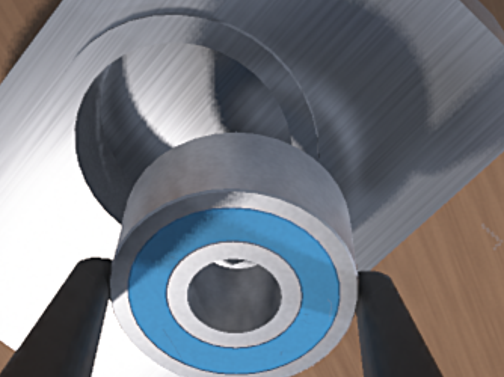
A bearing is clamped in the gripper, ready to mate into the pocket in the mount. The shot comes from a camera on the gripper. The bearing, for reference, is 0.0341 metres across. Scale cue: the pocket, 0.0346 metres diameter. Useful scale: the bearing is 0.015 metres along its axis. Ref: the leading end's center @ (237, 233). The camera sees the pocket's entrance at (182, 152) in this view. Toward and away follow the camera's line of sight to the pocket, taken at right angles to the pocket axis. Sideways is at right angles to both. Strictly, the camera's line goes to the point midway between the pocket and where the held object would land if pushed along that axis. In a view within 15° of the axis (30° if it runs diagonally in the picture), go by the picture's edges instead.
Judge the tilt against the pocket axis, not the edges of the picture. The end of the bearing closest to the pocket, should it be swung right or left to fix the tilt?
It should be swung right.
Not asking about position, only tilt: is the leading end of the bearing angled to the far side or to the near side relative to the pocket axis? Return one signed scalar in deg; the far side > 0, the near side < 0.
-4.9
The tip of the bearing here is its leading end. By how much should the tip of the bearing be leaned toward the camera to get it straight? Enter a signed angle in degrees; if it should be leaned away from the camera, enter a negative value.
-4.9°
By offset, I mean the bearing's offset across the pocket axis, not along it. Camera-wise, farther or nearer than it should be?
Farther
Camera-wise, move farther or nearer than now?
Nearer
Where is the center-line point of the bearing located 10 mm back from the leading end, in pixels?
(235, 273)
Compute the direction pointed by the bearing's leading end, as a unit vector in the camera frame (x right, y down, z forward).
[-0.02, -0.58, 0.81]
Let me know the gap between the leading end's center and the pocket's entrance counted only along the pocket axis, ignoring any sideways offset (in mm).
10 mm
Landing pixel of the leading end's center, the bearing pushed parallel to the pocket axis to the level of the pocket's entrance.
(245, 206)
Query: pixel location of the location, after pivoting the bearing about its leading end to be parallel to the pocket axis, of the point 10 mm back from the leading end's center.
(229, 265)
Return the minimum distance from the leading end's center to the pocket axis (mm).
13 mm
